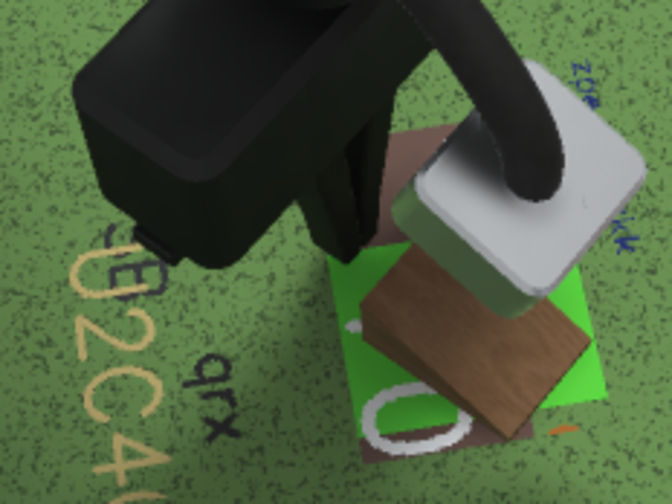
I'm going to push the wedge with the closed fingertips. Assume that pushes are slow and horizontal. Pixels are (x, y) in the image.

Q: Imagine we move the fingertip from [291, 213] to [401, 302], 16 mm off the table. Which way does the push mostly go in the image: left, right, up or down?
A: right

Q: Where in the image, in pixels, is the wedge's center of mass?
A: [458, 316]

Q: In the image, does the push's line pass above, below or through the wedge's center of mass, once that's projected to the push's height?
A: Below it

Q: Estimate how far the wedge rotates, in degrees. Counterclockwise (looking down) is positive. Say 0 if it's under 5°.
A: 6
